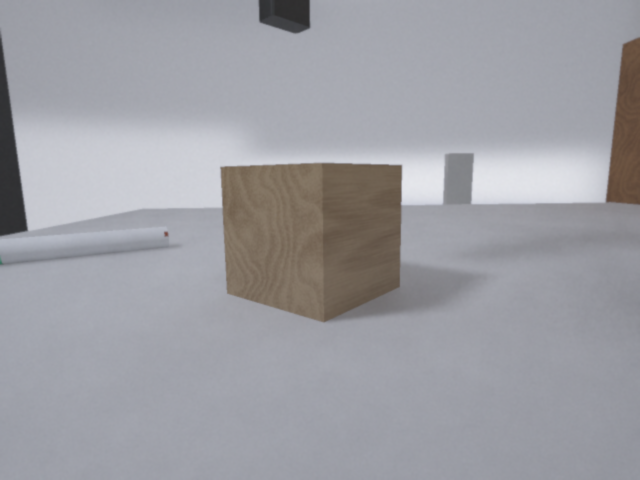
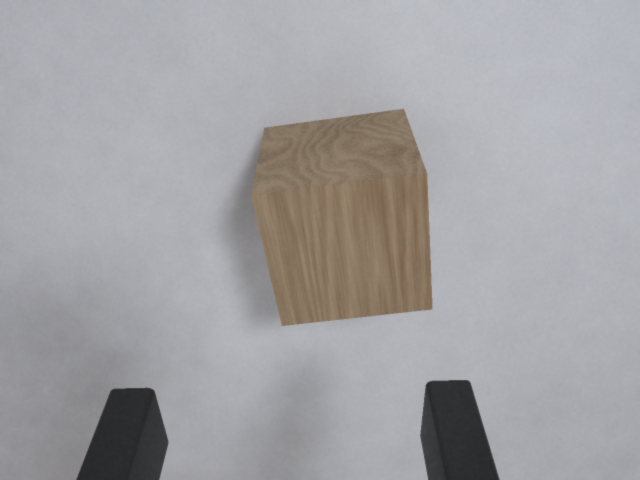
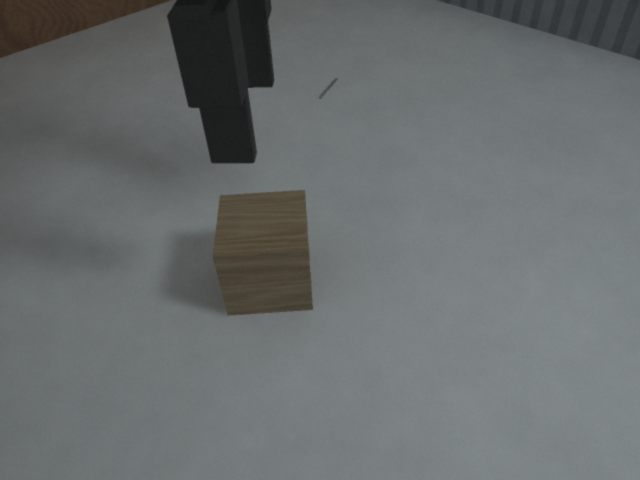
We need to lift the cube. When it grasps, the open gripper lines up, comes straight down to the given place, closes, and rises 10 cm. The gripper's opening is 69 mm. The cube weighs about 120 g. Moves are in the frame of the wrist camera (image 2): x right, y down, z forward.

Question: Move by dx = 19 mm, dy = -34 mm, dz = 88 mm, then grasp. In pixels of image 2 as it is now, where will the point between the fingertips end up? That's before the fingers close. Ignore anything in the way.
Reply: (348, 267)

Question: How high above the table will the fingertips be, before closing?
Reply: 31 mm

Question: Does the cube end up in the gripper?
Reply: Yes
